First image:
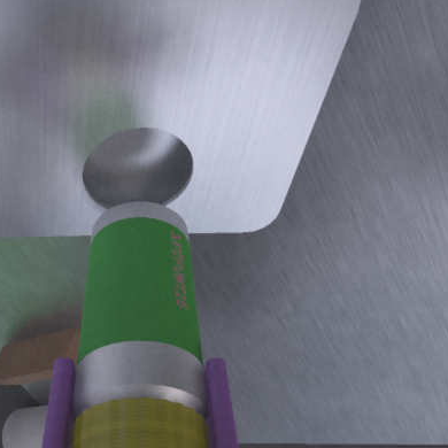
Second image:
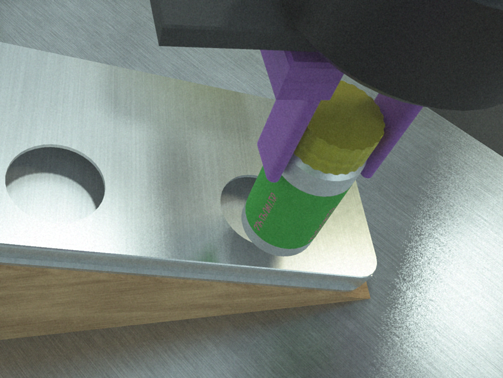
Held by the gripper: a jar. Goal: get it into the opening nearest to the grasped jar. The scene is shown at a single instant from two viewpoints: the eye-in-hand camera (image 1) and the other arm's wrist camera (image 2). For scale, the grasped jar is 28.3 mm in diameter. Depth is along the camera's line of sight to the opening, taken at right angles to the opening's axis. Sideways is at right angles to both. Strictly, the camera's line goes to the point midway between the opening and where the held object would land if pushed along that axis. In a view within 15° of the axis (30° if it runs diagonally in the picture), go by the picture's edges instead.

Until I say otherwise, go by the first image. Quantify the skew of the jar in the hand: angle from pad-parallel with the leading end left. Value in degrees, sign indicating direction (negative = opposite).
0
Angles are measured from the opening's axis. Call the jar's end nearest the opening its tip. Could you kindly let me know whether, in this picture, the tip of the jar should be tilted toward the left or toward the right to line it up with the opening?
The tip should be tilted toward the left.
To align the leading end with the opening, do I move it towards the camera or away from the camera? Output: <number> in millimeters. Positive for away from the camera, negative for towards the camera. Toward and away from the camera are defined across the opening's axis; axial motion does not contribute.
-13.2
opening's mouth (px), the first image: [138, 173]
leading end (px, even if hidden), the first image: [140, 230]
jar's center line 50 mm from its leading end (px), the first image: [140, 417]
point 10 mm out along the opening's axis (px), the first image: [143, 196]
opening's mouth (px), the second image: [260, 209]
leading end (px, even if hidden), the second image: [276, 225]
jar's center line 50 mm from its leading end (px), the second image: [324, 142]
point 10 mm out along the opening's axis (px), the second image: [270, 195]
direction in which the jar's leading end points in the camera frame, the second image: [-0.26, 0.55, 0.79]
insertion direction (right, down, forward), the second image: [-0.38, 0.56, 0.73]
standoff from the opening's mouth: 10.1 mm
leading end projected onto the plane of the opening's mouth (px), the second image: [265, 238]
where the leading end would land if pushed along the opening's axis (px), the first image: [135, 206]
